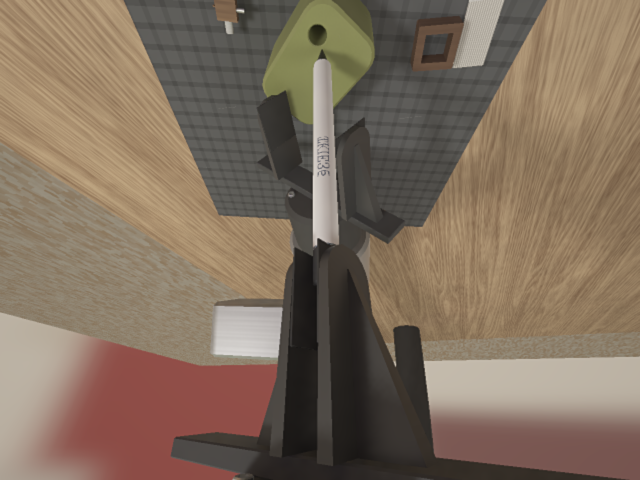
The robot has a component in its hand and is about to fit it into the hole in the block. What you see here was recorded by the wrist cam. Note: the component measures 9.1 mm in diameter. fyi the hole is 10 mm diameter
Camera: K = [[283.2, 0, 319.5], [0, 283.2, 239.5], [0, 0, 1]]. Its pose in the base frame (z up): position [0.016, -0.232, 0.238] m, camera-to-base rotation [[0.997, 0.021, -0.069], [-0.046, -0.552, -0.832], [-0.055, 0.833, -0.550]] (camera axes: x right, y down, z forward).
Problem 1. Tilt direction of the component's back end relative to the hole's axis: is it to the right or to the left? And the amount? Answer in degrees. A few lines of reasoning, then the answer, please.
Leading end at (322, 50)
50 mm back along its center line: (323, 109)
If it were straight, that would be at (316, 101)
The difference has a component of 8.1 px to the right
At about 2.17 px/mm, that's 8.1 / 2.17 = 3.7 mm
Its back end leans asin(3.7 / 50) = 4° that way, so its leading end points to the left
Answer: 4° right
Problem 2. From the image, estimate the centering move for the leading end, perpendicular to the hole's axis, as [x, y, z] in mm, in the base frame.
[-2.1, 6.8, 0.0]
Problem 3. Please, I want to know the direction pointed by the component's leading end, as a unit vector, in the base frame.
[-0.06, 0.09, -0.99]
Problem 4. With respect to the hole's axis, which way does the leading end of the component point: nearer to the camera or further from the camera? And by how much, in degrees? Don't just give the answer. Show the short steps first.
Leading end at (322, 50)
50 mm back along its center line: (323, 109)
If it were straight, that would be at (316, 101)
The difference has a component of 8.0 px further from the camera
At about 2.05 px/mm, that's 8.0 / 2.05 = 3.9 mm
Its back end leans asin(3.9 / 50) = 4° that way, so its leading end points nearer to the camera
Answer: 4° nearer
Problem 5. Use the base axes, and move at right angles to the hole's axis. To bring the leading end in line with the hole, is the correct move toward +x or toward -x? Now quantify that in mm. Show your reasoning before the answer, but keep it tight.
Move to the right ≈ -3.3 mm, along [0.98, -0.18, 0.00]
Move further from the camera ≈ -6.3 mm, along [-0.18, -0.98, 0.00]
x: -3.3 × 0.98 + -6.3 × -0.18 = -2.1 mm
Answer: 2.1 mm -x
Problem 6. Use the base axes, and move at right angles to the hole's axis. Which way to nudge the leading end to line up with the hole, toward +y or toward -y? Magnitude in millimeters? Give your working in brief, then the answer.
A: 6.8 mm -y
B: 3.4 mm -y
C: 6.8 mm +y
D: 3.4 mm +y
Move to the right ≈ -3.3 mm, along [0.98, -0.18, 0.00]
Move further from the camera ≈ -6.3 mm, along [-0.18, -0.98, 0.00]
y: -3.3 × -0.18 + -6.3 × -0.98 = 6.8 mm
Answer: C
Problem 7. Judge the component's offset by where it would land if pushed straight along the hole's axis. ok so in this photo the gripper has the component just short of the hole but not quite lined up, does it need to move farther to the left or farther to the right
farther to the left
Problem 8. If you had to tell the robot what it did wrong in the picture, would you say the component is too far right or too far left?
I'd say it's too far right.
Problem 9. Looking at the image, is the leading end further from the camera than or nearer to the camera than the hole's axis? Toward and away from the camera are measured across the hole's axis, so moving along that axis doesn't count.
Further
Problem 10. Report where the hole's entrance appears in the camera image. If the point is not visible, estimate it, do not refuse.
(317, 35)
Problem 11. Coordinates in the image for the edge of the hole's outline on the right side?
(326, 37)
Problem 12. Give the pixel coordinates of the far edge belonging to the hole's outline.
(316, 46)
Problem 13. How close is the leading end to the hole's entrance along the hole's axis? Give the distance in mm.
0.2 mm
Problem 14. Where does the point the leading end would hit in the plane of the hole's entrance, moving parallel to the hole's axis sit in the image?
(322, 49)
